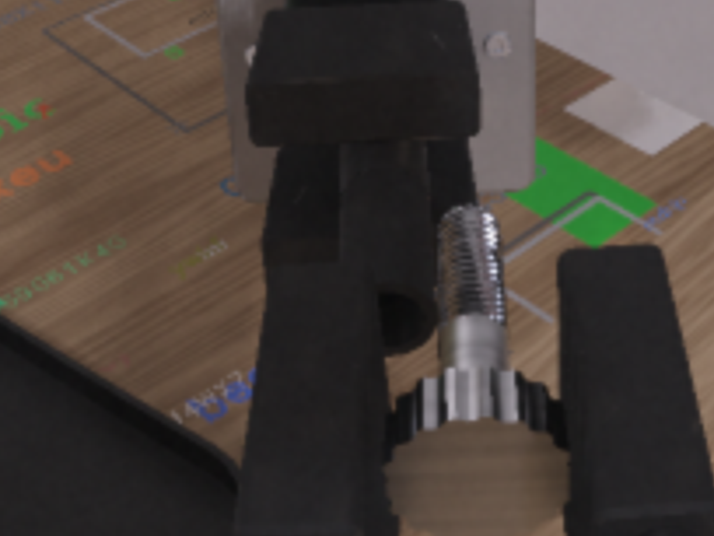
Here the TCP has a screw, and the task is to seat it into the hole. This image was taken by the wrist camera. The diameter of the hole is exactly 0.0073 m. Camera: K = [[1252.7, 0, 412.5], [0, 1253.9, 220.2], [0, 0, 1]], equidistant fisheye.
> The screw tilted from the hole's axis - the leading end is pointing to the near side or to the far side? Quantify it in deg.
far side, 0.8 degrees
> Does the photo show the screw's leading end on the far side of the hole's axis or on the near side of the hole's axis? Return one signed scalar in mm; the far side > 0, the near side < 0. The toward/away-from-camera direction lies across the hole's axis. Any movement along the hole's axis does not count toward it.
-11
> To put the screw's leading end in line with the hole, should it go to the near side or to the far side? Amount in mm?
far side, 11 mm
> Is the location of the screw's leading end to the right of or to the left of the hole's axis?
right
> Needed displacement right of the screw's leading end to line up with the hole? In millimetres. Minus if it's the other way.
-8
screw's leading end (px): (469, 229)
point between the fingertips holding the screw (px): (472, 375)
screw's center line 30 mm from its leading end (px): (478, 475)
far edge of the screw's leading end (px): (470, 254)
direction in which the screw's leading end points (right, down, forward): [0.01, -0.60, 0.80]
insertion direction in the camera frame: [-0.03, -0.61, 0.79]
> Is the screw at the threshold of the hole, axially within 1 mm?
yes
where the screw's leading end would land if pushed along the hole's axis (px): (469, 228)
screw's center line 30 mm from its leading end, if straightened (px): (495, 478)
